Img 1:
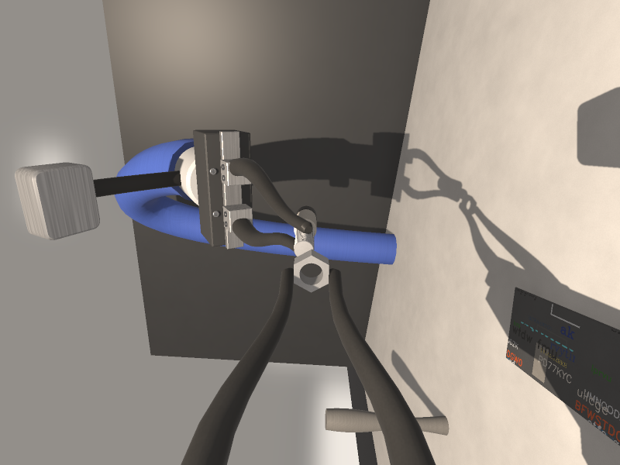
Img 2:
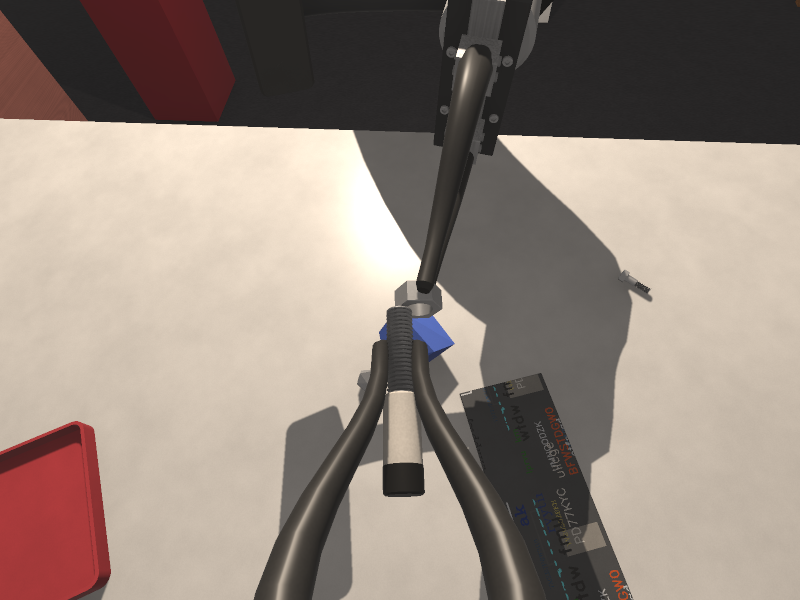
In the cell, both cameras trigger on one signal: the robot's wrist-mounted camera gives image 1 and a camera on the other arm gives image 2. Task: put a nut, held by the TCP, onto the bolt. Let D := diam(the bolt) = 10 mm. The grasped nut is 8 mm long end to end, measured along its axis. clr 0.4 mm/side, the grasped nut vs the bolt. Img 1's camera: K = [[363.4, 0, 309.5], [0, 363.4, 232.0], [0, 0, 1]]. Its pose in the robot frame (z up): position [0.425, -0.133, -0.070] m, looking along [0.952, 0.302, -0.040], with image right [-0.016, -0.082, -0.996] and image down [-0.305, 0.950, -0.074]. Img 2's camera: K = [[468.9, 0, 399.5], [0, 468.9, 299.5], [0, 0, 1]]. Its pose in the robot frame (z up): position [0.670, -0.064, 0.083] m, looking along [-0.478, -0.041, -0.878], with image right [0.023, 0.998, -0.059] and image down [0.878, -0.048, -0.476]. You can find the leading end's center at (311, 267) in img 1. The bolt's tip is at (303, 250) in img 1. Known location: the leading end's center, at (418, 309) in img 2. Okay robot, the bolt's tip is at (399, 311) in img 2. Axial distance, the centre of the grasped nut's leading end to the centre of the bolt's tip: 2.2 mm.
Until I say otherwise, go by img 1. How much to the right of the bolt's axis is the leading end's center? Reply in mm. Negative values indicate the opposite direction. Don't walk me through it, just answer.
3.9

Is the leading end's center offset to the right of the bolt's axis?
Yes

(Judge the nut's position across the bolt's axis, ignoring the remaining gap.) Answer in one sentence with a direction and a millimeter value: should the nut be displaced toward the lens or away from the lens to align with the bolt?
It should be displaced 7.6 mm toward the lens.

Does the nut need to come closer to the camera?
Yes.
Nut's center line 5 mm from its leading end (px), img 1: (311, 271)
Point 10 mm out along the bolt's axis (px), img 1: (303, 257)
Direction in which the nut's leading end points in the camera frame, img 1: [0.01, -0.30, 0.95]
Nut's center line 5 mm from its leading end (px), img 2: (418, 298)
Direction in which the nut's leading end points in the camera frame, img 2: [0.03, 0.89, -0.46]
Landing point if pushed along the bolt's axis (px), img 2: (419, 314)
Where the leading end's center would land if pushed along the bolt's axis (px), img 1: (311, 265)
